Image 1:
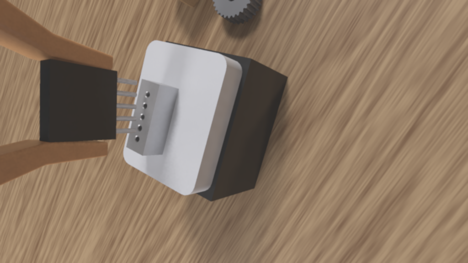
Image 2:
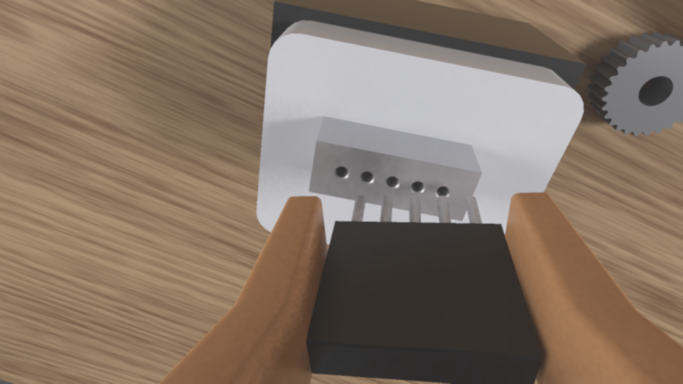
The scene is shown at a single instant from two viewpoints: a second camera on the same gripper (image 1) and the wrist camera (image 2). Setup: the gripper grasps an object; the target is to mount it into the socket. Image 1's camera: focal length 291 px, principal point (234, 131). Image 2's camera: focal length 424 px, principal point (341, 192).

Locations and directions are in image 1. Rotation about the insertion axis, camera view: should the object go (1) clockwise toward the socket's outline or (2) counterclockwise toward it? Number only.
1
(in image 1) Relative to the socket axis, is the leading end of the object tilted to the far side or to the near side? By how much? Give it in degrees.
0.3° to the near side
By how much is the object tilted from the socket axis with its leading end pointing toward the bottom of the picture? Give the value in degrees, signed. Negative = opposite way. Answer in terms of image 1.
-2.5
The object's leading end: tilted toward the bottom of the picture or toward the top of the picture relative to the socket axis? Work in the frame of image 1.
Up
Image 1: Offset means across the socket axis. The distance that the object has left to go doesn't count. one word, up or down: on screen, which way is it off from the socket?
up
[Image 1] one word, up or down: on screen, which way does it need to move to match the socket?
down
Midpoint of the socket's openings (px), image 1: (142, 117)
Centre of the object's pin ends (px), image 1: (135, 106)
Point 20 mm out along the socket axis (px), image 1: (100, 113)
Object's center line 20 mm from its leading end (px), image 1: (90, 103)
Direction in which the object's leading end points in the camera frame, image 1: [0.53, -0.02, 0.85]
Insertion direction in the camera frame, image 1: [0.52, 0.02, 0.85]
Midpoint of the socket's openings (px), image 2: (392, 182)
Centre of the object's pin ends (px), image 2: (414, 199)
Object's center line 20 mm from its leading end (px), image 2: (416, 273)
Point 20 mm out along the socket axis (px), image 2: (394, 248)
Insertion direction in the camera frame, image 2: [0.09, -0.53, 0.84]
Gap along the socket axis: 5 mm
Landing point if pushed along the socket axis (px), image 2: (413, 186)
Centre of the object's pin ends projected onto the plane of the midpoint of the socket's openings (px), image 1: (144, 107)
